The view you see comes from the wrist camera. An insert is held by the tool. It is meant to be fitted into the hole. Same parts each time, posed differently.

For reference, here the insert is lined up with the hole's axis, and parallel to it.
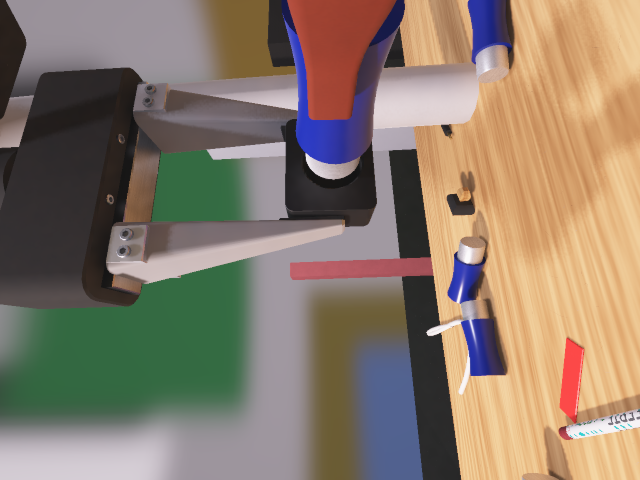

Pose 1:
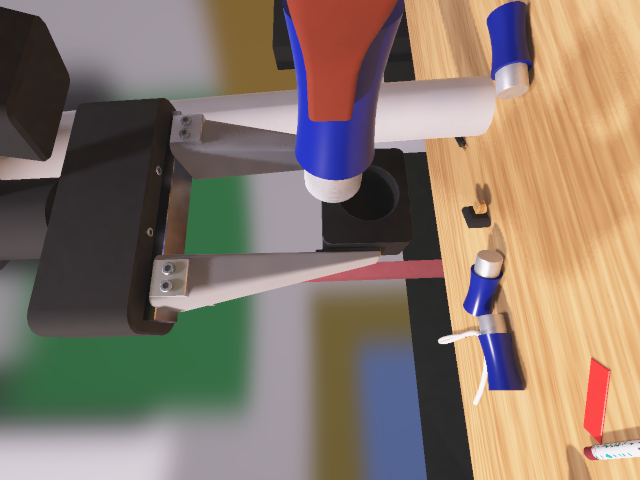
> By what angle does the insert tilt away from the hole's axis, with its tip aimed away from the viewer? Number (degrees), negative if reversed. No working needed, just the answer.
-12

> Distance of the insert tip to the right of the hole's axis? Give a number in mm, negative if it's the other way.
-18
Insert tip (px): (332, 181)
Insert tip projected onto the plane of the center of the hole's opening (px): (332, 192)
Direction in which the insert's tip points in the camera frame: [0.00, 0.50, 0.87]
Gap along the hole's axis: 11 mm

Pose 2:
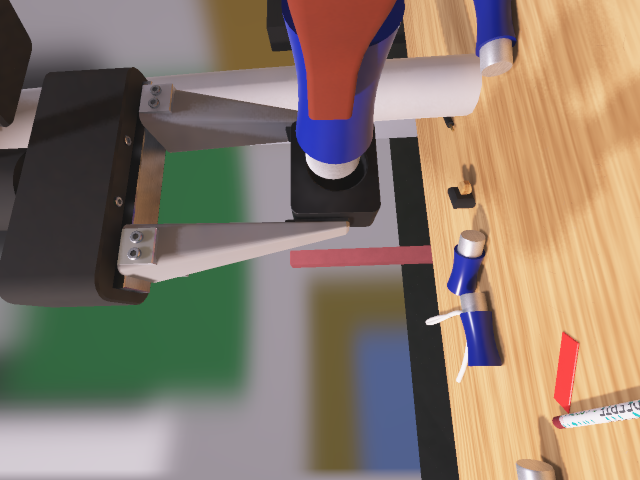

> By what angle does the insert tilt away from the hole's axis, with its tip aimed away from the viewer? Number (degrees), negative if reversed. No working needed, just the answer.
-2

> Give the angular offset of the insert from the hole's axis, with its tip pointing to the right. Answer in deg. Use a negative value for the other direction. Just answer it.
0

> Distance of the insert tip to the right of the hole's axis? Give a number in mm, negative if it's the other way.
-2
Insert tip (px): (332, 156)
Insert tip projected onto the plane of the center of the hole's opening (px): (332, 162)
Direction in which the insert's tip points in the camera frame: [0.00, 0.31, 0.95]
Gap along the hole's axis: 6 mm

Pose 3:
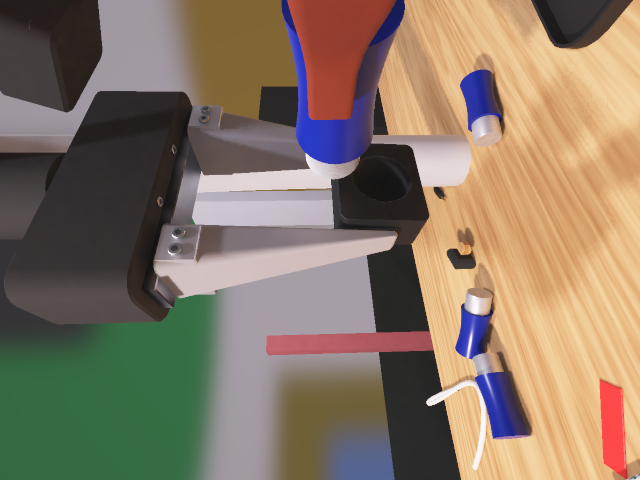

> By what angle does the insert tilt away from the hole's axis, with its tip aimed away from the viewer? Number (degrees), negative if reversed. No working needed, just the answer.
14

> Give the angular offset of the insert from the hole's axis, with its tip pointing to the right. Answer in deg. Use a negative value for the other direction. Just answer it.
1

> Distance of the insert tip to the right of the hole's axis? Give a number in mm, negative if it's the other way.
-27
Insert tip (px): (332, 156)
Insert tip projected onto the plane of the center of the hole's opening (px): (330, 172)
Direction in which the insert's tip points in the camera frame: [0.00, 0.31, 0.95]
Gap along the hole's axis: 11 mm
